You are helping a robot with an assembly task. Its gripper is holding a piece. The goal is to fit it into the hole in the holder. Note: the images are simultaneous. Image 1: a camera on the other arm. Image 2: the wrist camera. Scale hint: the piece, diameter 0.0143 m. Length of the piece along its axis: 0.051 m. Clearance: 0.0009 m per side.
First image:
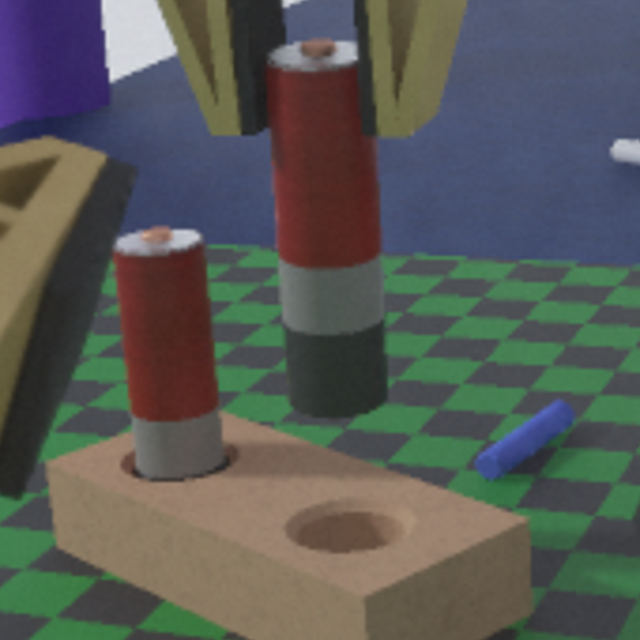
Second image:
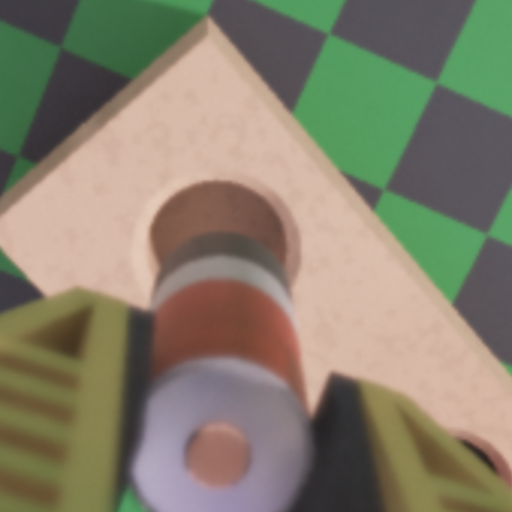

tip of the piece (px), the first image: (338, 399)
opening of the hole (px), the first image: (350, 524)
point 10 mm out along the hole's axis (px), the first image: (345, 461)
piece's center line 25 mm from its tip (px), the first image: (329, 233)
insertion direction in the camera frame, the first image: [0.06, 0.94, 0.34]
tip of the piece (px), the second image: (221, 299)
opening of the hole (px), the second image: (216, 253)
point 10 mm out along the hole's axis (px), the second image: (216, 279)
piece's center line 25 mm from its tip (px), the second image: (219, 363)
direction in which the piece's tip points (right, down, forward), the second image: [0.01, -0.32, 0.95]
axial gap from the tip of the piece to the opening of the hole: 20.0 mm
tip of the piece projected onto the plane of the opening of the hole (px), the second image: (220, 245)
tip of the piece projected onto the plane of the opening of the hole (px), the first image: (347, 527)

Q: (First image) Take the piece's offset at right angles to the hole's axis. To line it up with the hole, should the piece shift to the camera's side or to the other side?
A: the other side

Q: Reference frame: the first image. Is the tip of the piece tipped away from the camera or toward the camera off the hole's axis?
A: away

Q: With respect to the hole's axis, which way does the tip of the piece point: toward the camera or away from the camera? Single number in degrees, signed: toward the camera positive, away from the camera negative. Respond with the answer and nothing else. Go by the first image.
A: -5

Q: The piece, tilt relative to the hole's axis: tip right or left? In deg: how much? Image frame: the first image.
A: 1° left

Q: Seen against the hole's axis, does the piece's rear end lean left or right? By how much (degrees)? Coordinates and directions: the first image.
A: 1° right

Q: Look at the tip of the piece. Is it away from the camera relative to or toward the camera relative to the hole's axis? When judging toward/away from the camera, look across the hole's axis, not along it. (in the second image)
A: toward

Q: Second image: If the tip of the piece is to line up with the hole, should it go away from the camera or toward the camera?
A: away

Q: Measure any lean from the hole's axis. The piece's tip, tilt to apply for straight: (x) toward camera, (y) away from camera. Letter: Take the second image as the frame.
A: x

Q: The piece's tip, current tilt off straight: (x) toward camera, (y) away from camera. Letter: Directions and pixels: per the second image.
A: y
